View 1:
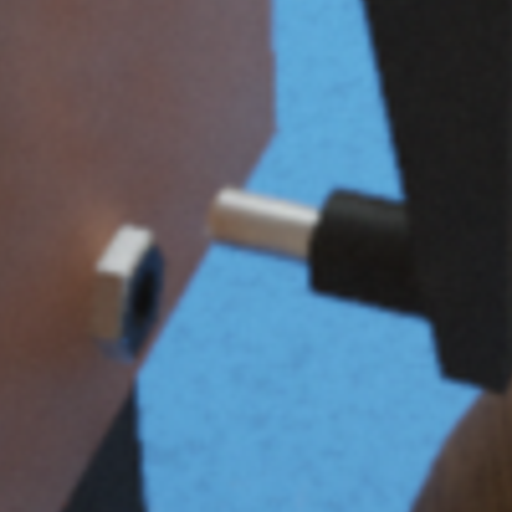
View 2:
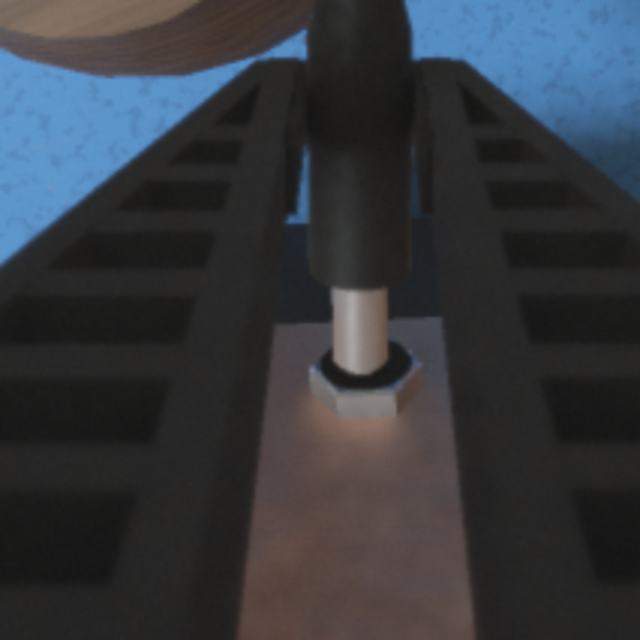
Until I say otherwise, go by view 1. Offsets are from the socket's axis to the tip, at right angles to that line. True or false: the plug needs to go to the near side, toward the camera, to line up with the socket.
False

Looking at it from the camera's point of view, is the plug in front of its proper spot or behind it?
front

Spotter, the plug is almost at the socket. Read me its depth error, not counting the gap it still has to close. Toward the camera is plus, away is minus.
+7.6 mm

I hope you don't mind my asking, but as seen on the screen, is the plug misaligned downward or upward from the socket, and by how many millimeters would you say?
Upward, 9.0 mm

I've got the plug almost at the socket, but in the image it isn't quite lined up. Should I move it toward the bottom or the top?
bottom

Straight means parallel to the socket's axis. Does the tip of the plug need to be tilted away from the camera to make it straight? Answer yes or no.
no

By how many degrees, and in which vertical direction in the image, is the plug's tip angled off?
2° up

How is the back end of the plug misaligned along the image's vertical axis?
Tilted down

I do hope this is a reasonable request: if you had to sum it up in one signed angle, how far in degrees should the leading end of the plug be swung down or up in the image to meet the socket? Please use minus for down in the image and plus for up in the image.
-2°
